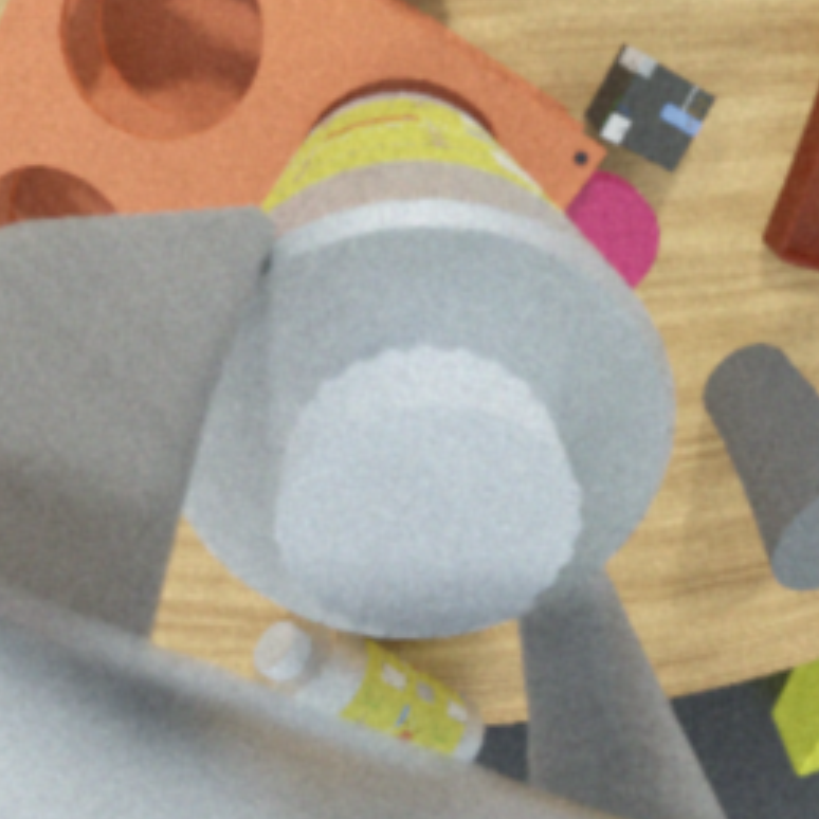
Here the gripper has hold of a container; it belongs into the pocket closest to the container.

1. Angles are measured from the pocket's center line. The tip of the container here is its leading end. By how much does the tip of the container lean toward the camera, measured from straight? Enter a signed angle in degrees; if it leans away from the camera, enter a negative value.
-7°
